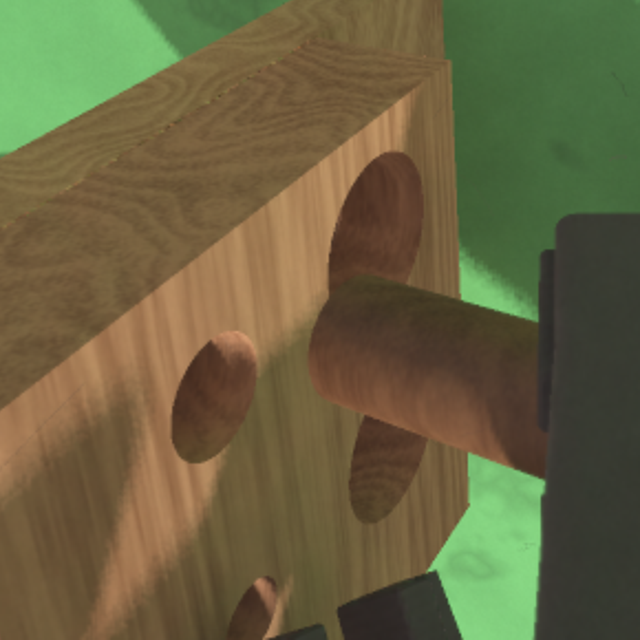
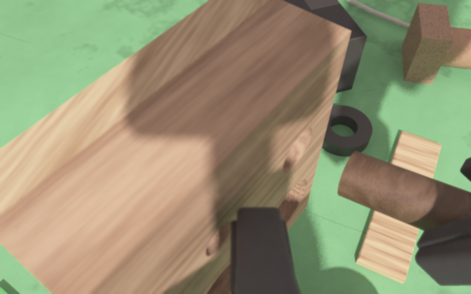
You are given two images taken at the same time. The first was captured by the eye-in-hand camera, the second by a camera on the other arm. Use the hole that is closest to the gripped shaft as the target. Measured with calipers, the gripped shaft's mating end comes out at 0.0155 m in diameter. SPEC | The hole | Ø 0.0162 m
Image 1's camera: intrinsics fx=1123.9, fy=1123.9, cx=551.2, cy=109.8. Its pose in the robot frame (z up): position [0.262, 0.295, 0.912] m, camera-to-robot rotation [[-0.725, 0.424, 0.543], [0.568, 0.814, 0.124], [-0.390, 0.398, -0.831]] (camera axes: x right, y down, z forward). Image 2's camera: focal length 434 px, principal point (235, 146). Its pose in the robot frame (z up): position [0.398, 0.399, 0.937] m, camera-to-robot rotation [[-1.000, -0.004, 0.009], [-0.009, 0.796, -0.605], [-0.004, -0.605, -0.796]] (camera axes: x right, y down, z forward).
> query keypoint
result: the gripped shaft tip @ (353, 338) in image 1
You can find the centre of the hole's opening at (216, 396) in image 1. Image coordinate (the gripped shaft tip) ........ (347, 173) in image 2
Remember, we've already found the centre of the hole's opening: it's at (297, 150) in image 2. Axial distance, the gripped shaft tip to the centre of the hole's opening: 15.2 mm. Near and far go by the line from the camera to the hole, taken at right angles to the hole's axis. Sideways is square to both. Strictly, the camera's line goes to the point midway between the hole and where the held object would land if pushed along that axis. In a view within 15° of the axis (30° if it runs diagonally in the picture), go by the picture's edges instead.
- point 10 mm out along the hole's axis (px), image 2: (325, 166)
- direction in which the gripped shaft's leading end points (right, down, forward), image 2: [-0.83, -0.34, 0.45]
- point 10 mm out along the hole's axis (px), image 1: (285, 418)
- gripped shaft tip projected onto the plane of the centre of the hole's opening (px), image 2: (307, 150)
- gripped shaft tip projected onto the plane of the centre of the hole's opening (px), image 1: (248, 308)

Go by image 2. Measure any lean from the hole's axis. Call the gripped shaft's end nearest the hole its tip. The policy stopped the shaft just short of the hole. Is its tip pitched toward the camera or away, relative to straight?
Its tip is pitched away from the camera.

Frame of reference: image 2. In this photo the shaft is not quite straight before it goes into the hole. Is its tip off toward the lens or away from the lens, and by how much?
Away from the lens, 4°
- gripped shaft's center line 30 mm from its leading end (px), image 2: (444, 210)

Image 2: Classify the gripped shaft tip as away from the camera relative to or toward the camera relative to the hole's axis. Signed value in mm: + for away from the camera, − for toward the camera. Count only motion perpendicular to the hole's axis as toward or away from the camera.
+10.9

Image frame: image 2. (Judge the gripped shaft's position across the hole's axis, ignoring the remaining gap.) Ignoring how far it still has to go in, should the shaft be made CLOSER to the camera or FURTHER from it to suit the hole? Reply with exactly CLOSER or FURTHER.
CLOSER
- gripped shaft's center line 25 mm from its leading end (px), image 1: (528, 394)
